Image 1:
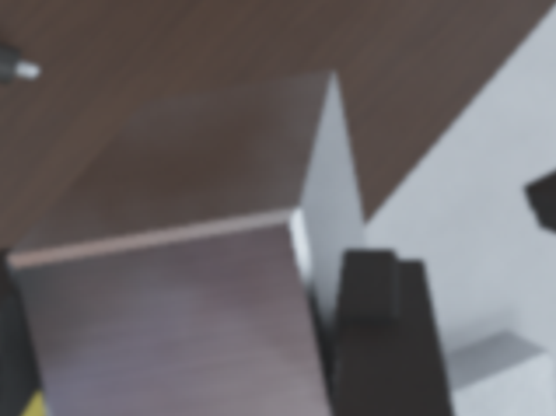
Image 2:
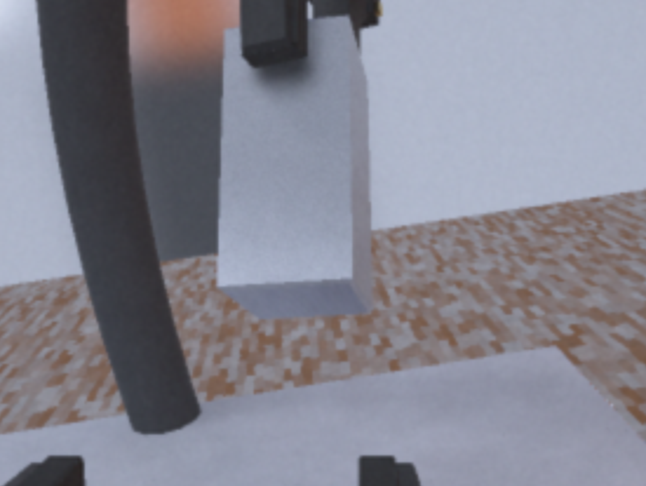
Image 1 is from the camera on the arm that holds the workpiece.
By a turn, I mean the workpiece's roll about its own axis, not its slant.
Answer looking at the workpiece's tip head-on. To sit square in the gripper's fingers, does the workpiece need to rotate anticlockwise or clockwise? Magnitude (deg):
10° anticlockwise

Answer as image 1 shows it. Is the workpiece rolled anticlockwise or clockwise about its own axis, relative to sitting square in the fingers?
Anticlockwise

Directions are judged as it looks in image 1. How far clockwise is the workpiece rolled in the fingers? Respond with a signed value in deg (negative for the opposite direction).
-10
